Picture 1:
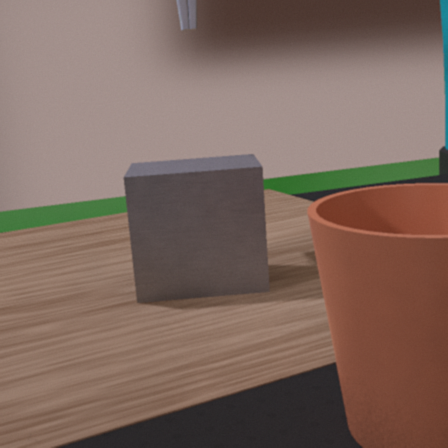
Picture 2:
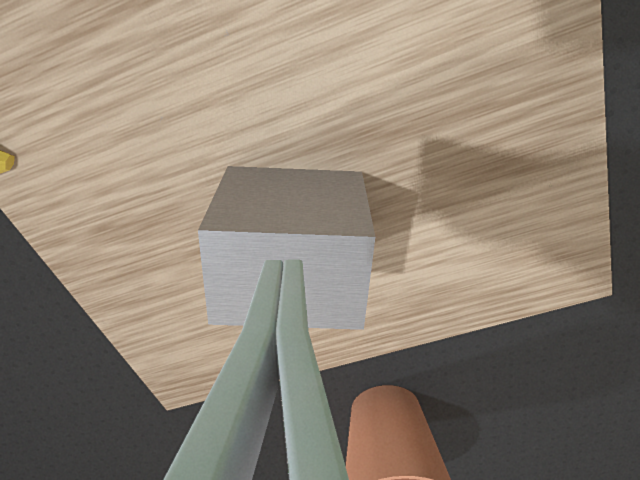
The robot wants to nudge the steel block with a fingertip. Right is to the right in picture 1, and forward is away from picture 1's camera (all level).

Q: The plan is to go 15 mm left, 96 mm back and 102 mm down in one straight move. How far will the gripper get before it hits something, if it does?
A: About 117 mm
